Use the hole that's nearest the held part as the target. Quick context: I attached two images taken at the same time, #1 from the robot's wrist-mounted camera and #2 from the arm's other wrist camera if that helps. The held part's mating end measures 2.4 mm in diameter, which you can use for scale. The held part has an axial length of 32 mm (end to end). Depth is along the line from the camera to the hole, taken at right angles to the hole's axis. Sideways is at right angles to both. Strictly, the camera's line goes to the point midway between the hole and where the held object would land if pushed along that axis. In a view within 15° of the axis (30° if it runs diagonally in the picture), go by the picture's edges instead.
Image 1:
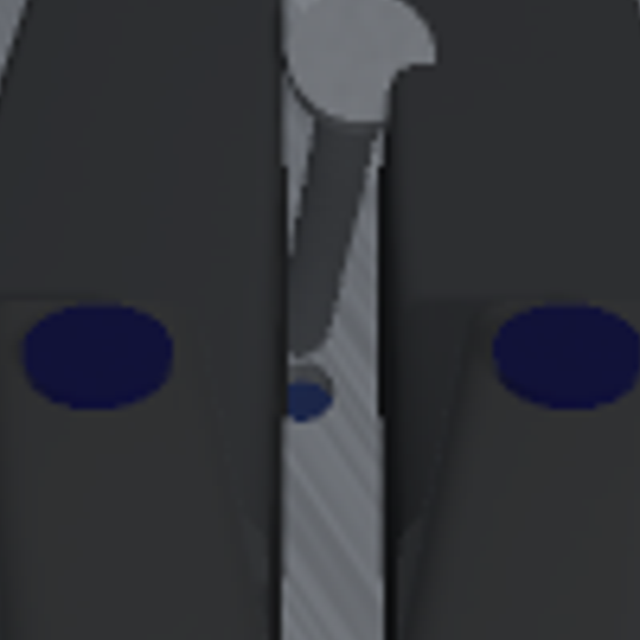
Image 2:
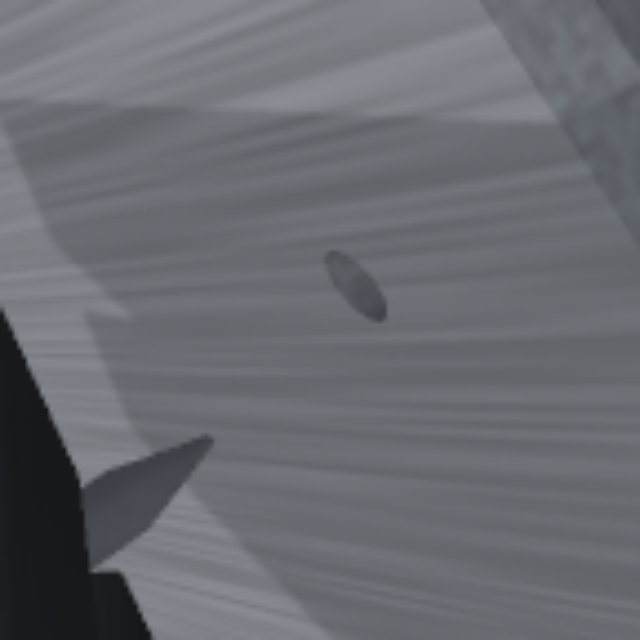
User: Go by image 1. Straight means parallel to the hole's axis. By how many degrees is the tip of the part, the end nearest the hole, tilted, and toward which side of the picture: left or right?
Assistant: 5° to the left

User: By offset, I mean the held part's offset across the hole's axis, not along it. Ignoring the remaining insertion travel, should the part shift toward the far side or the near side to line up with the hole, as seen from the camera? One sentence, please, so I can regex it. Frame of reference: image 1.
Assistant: It should shift toward the far side.

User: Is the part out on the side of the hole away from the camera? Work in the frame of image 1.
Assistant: No

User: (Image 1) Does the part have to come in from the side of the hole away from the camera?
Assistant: No
